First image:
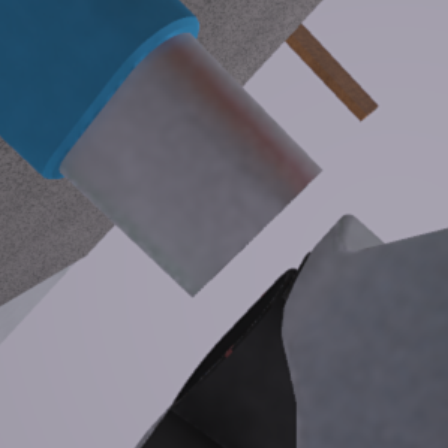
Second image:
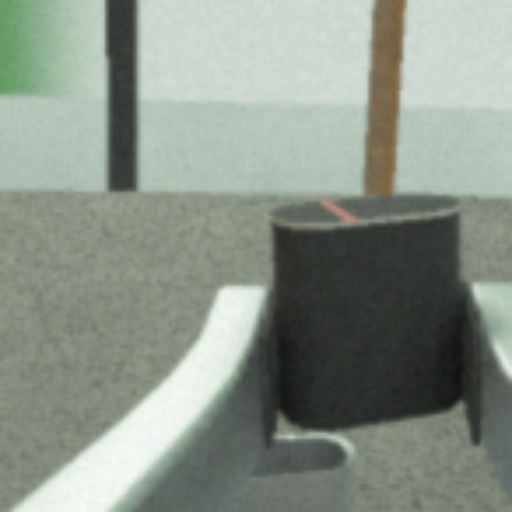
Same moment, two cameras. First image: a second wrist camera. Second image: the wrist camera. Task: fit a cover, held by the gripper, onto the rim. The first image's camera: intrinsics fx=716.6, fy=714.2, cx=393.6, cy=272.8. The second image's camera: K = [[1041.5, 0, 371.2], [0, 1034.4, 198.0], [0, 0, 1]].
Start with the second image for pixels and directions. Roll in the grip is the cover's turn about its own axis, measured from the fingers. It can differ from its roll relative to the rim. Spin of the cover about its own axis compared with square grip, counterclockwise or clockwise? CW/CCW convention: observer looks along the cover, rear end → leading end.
Counterclockwise
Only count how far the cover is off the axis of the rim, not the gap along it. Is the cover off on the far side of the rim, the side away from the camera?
Yes
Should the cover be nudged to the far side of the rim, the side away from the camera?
No
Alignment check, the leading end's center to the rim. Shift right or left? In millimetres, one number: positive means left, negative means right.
12.4
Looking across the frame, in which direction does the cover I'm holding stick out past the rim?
To the right.
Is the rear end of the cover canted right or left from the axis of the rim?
Left
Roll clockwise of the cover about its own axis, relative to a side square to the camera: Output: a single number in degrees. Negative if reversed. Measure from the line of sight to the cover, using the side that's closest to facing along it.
-18
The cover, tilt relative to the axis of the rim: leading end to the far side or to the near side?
Near side
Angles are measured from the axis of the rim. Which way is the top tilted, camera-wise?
Away from the camera.
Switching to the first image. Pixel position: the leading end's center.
(230, 338)
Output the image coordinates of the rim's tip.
(256, 235)
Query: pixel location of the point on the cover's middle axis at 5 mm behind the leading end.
(262, 363)
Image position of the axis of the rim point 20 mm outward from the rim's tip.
(380, 358)
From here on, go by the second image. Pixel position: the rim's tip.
(276, 456)
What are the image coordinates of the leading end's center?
(372, 404)
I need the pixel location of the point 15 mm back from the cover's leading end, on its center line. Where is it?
(369, 296)
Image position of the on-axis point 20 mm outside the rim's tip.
(281, 315)
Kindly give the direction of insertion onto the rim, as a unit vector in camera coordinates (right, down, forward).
[-0.06, 0.96, 0.27]
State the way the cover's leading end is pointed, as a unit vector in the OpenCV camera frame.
[0.03, 0.98, 0.19]
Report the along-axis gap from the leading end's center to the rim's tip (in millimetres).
6.5
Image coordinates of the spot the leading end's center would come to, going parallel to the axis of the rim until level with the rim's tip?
(370, 448)
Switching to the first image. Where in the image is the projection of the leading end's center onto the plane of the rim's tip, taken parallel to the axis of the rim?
(190, 300)
